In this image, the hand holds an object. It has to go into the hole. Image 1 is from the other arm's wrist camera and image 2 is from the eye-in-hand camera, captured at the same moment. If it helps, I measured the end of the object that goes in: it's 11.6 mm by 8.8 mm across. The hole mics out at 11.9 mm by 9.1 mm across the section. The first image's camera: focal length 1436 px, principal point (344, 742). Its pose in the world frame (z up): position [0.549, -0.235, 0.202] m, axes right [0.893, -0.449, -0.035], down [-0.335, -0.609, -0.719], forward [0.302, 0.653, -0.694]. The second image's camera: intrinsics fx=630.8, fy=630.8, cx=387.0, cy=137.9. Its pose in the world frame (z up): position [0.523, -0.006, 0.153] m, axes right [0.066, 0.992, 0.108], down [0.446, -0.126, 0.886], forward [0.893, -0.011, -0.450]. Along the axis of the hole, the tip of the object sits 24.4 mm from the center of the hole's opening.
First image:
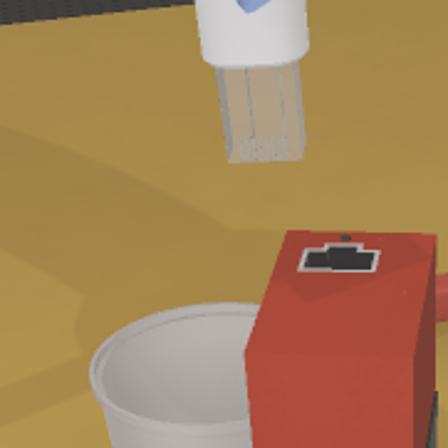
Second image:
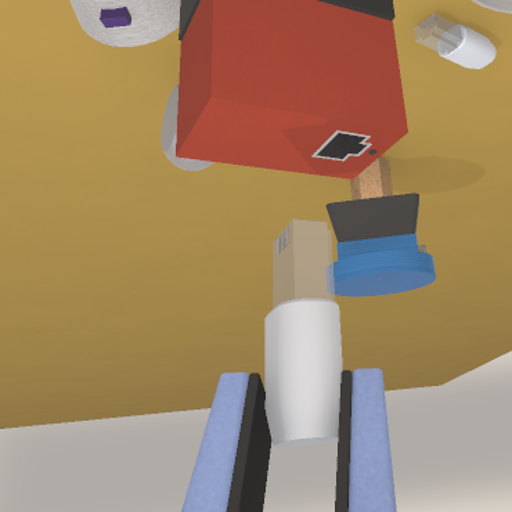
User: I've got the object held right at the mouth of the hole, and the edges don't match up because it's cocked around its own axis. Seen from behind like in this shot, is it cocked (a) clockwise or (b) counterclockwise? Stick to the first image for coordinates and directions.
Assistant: b
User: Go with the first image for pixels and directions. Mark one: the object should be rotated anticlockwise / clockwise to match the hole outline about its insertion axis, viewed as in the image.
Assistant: clockwise
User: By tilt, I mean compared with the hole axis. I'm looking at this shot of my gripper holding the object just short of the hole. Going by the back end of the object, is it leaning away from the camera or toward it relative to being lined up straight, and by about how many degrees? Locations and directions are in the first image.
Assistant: Toward the camera, 2°
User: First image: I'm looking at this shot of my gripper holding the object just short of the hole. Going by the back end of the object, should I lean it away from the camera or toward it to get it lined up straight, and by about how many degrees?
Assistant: Away from the camera, 2°
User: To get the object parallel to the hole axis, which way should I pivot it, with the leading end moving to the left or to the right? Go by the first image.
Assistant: Left
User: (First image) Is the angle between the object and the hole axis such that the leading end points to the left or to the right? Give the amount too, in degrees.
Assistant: Right, 2 degrees
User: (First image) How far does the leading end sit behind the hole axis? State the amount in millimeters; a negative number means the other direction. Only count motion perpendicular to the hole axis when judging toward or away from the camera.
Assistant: -13.3
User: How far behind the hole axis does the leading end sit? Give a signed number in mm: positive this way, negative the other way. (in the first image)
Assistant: -13.3
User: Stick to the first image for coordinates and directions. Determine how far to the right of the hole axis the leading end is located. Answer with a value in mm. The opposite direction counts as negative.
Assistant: -10.9
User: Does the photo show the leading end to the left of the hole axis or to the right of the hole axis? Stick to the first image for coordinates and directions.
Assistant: Left
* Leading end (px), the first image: (267, 154)
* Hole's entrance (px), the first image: (339, 260)
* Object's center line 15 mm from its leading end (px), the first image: (256, 54)
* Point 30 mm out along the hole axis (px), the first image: (332, 82)
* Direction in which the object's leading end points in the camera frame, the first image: [0.07, 0.70, 0.71]
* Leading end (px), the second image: (299, 231)
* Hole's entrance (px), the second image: (340, 146)
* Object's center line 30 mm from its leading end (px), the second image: (304, 400)
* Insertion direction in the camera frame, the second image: [-0.11, -0.89, 0.45]
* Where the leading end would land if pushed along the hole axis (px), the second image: (294, 118)
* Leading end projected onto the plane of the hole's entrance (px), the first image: (277, 299)
